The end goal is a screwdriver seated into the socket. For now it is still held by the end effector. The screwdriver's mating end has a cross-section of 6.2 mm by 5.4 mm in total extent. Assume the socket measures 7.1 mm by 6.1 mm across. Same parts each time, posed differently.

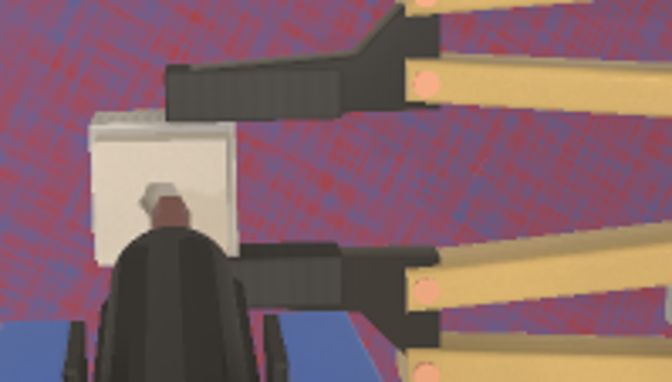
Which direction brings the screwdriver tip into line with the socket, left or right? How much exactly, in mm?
2 mm left

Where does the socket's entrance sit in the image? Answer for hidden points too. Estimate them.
(161, 202)

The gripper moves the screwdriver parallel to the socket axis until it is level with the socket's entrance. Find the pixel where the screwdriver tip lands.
(172, 202)

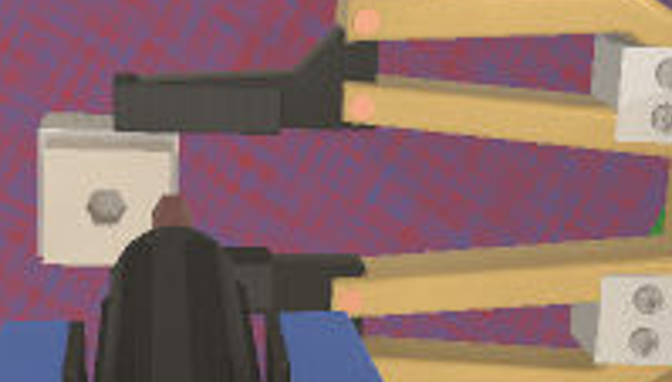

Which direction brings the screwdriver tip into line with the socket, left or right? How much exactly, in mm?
11 mm left

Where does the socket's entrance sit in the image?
(106, 208)

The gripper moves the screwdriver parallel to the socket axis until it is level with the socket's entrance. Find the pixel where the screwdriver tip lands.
(170, 182)

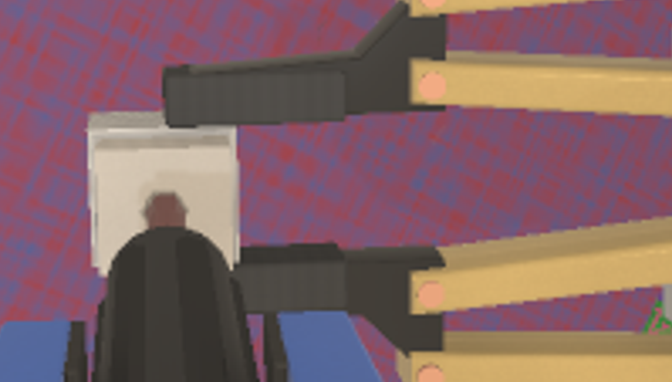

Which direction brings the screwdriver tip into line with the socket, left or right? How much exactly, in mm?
0 mm

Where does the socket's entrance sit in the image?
(164, 211)

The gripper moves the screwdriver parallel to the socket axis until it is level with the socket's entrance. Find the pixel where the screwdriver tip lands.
(165, 210)

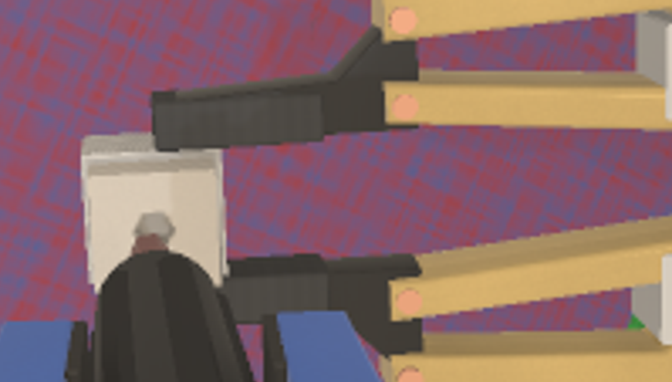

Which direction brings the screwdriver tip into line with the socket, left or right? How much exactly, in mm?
1 mm right

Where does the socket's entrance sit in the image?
(154, 231)

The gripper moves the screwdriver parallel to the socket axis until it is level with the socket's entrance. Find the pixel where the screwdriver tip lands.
(149, 223)

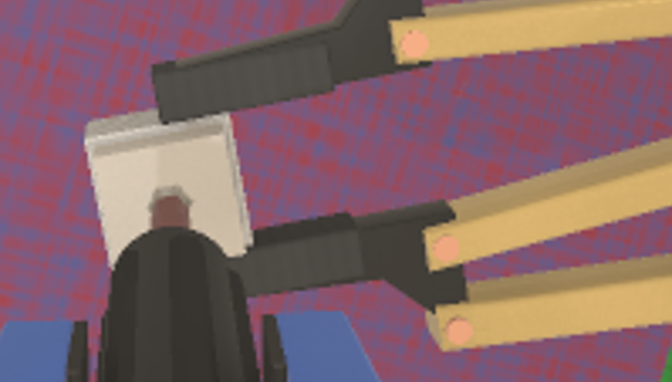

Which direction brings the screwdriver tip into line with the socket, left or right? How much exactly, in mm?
0 mm

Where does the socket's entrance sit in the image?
(169, 206)

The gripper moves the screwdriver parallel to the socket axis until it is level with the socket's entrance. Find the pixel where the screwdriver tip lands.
(169, 205)

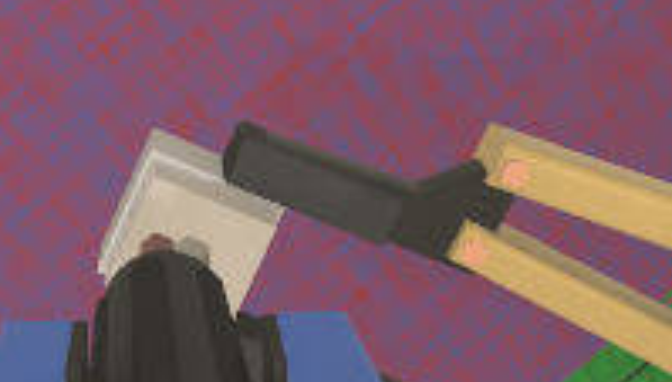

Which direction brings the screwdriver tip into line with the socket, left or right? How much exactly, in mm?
5 mm right

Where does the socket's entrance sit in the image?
(190, 257)

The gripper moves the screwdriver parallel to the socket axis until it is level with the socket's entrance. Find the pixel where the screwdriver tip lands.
(158, 244)

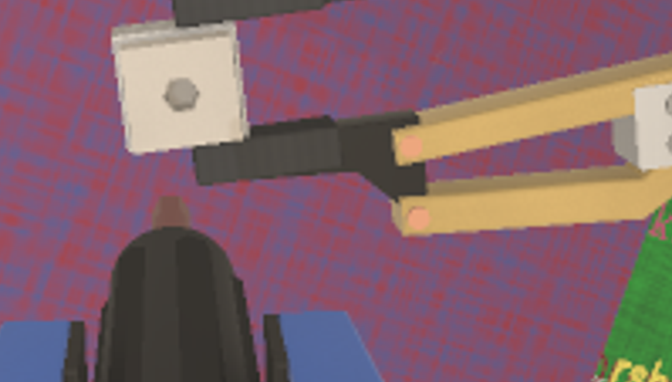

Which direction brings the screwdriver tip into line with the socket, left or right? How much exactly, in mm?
3 mm right

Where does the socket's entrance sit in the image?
(181, 95)

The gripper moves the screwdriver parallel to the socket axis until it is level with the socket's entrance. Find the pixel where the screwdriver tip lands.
(168, 138)

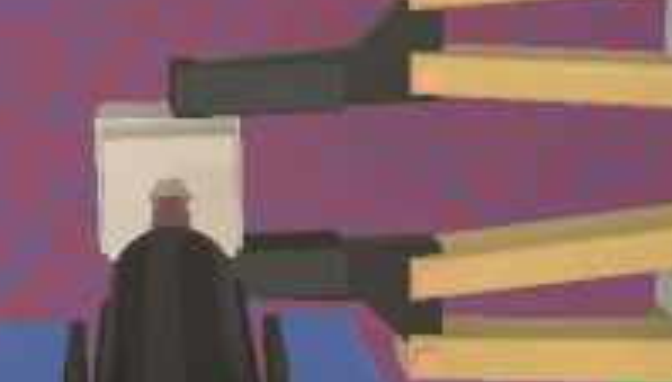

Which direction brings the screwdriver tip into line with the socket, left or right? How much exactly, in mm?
0 mm

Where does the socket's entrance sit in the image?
(170, 198)

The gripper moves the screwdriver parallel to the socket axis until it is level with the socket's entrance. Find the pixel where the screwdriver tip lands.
(170, 198)
